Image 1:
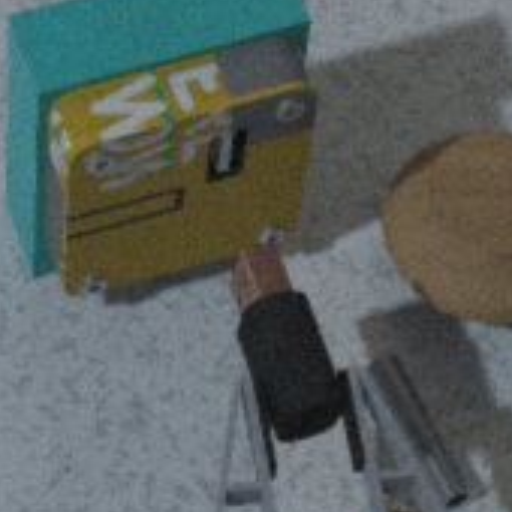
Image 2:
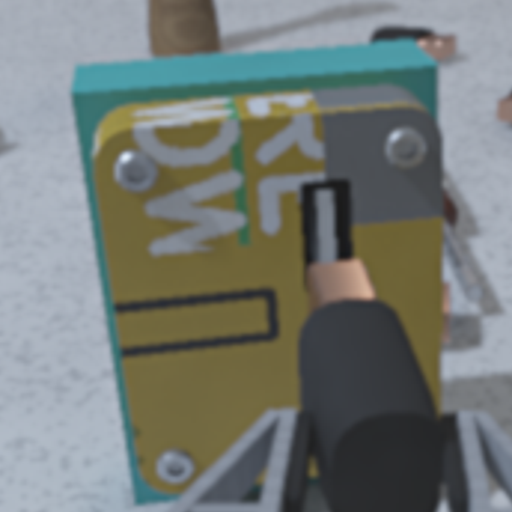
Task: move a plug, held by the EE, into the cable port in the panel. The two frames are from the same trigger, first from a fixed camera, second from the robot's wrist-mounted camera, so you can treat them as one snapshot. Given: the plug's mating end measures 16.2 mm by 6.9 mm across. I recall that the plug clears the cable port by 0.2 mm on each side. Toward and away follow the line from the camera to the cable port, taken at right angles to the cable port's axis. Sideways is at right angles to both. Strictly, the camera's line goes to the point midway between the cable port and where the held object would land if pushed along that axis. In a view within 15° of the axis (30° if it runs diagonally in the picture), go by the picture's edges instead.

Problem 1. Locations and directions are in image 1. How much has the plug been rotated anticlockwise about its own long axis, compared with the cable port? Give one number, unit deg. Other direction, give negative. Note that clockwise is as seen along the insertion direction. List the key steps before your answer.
Across its tip, its midline runs from (233, 267) to (269, 257)
Matched to the cable port, that would run from (233, 268) to (270, 257)
So it's rolled about 1° clockwise
Final answer: -1
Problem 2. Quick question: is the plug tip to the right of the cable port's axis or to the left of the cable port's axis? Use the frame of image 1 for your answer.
Left
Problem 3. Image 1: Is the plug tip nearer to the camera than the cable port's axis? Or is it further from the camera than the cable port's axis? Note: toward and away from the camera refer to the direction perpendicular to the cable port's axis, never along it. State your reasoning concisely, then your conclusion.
Image 1: tip at (251, 262), cable port at (226, 156)
Image 2: tip at (335, 319), cable port at (327, 237)
Let g be the gap along the axis, d the offset away from image 1's camera, and s the offset to the right in image 1
s ≈ -3.0 mm
In image 1 it looks 19.0 mm out along the axis: 0.89 g + 0.46 d = 19.0
In image 2 it looks 9.5 mm out along the axis: 0.39 g + 0.92 d + 0.09 s = 9.5
Solving: g = 20.3 mm, d = 2.0 mm
Final answer: Further
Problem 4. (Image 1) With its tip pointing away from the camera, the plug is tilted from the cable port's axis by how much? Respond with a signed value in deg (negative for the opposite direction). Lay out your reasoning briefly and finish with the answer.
Tip at (251, 262)
30 mm back along its center line: (308, 416)
If it were straight, that would be at (310, 409)
The difference has a component of 6.9 px further from the camera
At about 2.28 px/mm, that's 6.9 / 2.28 = 3.0 mm
Its rear end leans asin(3.0 / 30) = 6° that way, so its tip points nearer to the camera
Final answer: -6
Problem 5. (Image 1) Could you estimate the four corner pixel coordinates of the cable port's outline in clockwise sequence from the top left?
(210, 137), (248, 127), (242, 174), (205, 184)
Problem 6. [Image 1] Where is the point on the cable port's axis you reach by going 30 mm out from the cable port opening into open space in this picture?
(284, 297)
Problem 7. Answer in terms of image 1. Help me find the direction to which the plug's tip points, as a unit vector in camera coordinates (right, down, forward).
[-0.31, -0.87, 0.40]
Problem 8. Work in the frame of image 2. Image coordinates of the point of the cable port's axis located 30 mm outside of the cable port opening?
(369, 332)
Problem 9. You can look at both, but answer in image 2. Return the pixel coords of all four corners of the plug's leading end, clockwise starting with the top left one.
(306, 263), (364, 259), (362, 371), (308, 377)
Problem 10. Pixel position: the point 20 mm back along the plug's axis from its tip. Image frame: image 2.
(366, 415)
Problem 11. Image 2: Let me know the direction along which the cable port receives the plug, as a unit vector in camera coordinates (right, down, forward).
[-0.18, -0.47, 0.86]
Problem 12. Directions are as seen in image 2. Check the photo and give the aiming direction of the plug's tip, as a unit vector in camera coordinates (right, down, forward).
[-0.18, -0.56, 0.81]
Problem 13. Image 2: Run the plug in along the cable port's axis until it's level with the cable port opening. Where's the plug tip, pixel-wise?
(310, 257)
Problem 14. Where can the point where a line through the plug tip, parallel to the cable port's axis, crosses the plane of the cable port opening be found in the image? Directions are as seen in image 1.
(213, 167)
